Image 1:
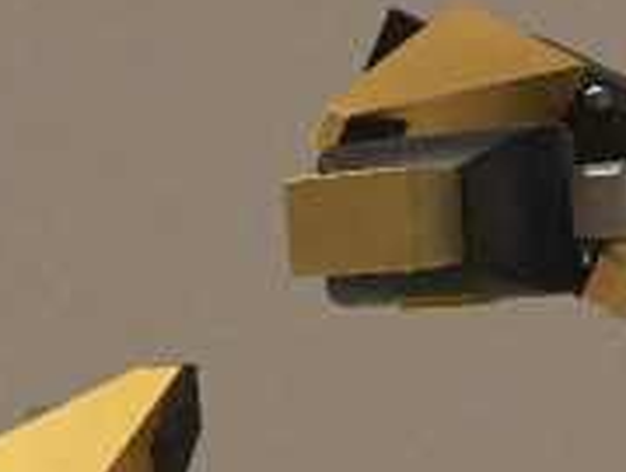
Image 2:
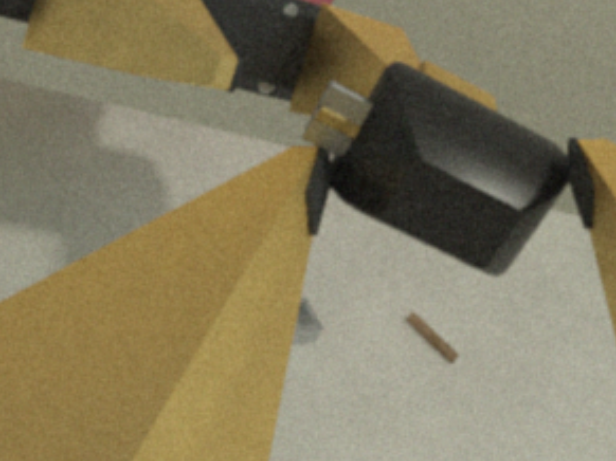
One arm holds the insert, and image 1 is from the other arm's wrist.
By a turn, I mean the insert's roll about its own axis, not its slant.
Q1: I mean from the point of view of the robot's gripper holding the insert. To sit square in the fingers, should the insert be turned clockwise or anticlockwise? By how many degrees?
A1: Anticlockwise, 31 deg
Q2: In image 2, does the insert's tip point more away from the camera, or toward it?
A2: Away
